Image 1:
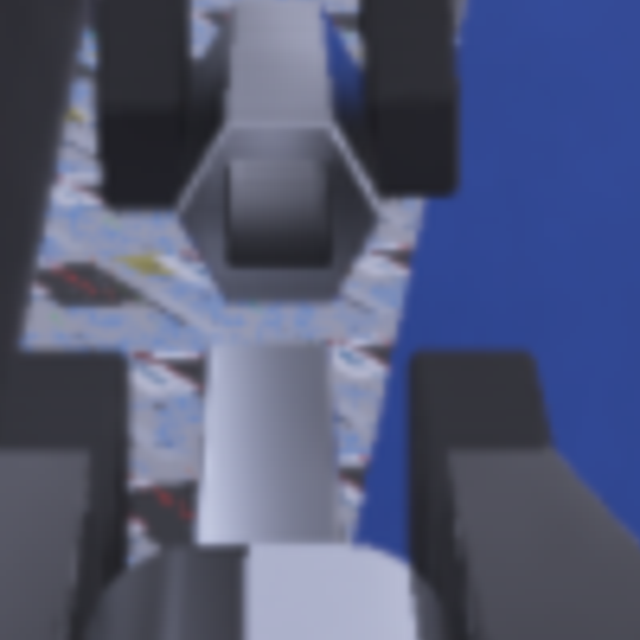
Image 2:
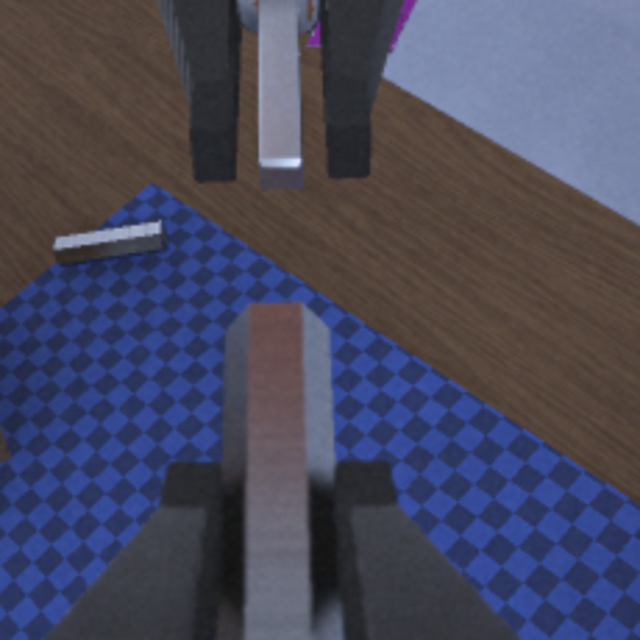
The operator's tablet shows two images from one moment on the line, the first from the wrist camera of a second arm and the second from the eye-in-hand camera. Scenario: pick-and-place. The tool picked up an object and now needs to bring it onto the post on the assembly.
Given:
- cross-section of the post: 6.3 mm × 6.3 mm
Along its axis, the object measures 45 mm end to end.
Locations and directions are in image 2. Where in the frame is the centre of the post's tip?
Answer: (281, 178)

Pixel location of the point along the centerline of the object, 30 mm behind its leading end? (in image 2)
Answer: (279, 557)

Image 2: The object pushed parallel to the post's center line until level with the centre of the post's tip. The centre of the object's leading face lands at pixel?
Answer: (275, 166)

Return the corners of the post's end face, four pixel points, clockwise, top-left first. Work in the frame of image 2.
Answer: (261, 166), (299, 164), (300, 190), (263, 191)

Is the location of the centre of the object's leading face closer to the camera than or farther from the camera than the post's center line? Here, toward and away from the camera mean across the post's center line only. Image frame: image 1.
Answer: closer

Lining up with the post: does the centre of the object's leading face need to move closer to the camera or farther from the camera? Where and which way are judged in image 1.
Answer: farther

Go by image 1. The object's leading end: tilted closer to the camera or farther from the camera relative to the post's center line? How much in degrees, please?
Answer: 0 degrees

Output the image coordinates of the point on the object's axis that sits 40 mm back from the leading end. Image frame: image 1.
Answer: (277, 85)

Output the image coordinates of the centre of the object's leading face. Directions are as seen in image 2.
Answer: (277, 328)

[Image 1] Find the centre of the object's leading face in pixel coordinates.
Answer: (279, 215)

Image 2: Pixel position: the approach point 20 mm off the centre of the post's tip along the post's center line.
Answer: (282, 290)

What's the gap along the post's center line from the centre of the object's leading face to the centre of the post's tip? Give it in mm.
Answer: 28 mm

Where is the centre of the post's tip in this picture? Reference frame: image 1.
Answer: (268, 397)

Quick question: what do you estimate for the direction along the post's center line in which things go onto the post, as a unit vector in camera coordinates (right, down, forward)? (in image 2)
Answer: [-0.01, -0.71, 0.70]

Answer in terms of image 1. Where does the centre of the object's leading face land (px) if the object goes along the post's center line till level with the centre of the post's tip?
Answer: (281, 348)

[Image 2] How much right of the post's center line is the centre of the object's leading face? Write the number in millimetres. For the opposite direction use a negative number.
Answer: -1

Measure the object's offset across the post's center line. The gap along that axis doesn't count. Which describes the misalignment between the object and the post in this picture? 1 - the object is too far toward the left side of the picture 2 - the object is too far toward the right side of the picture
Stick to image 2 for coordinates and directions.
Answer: 1
